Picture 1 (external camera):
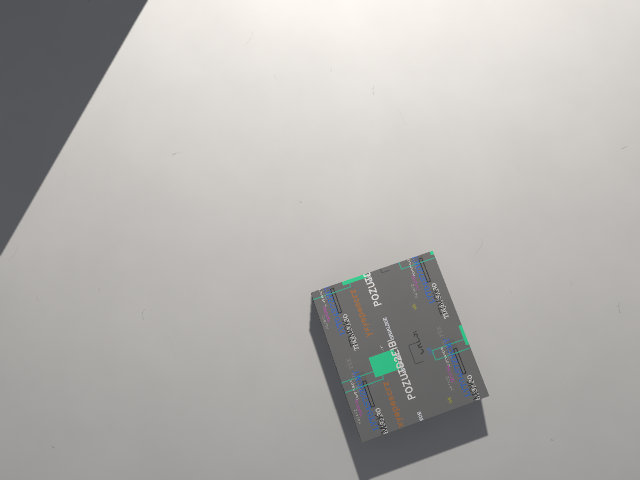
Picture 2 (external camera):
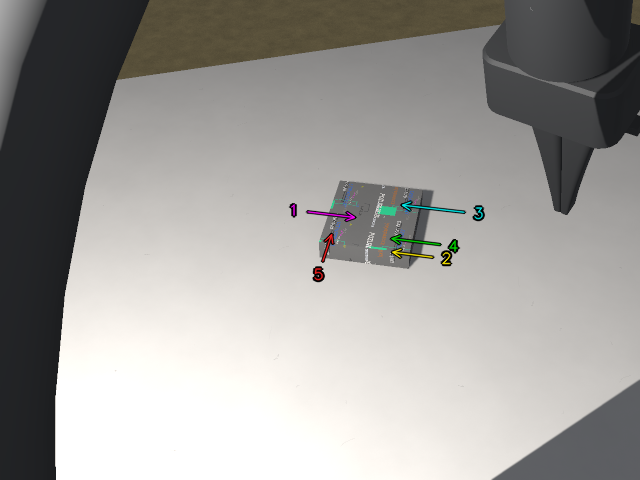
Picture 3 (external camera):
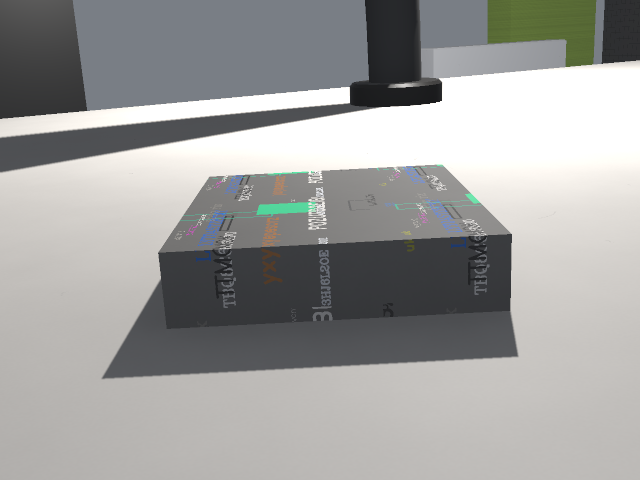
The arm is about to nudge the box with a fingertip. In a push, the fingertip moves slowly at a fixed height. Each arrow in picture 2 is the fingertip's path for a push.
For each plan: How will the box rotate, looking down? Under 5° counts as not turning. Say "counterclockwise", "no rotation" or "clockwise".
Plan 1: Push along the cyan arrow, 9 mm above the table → counterclockwise
